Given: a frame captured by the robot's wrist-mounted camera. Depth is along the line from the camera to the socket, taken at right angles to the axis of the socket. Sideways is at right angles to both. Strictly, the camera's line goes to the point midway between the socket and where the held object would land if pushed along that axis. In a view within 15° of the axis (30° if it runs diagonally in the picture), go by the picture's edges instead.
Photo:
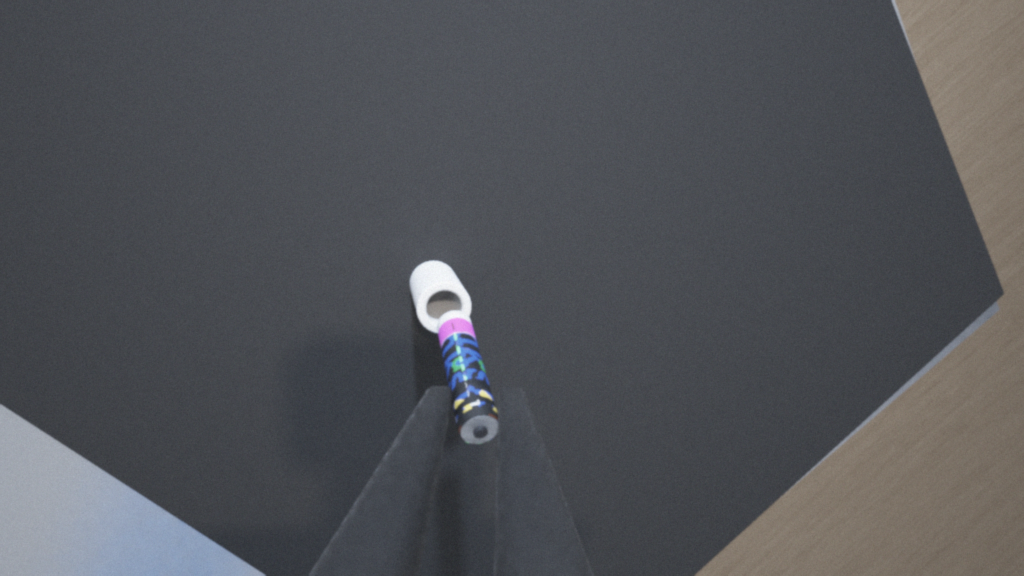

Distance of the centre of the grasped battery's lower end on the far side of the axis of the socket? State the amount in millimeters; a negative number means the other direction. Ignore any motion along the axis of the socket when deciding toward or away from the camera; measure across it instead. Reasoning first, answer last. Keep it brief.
Tip at (453, 324), socket at (444, 308)
Gap along the axis ≈ 7.8 mm
Pushed straight in, it lands at (450, 316)
Its miss has a component of 9.4 px further from the camera
Scale that way ≈ 2.91 px/mm
Offset = 9.4 / 2.91 = 3.2 mm
Answer: 3.2
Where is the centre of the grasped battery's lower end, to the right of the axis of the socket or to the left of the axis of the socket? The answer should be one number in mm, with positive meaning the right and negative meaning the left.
0.6
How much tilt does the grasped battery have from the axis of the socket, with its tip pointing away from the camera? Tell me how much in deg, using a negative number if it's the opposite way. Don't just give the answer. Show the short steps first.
If it were straight, the grasped battery would be seen about 21° from end-on
It's seen about 37° from end-on
Its tail end leans 37 - 21 = 16° further from the camera, so its tip points nearer to the camera
Answer: -16
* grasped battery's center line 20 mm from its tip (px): (464, 366)
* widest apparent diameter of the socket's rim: 37 px
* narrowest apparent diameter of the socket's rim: 34 px
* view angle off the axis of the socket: 19 degrees
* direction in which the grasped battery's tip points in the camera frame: [-0.24, -0.54, 0.81]
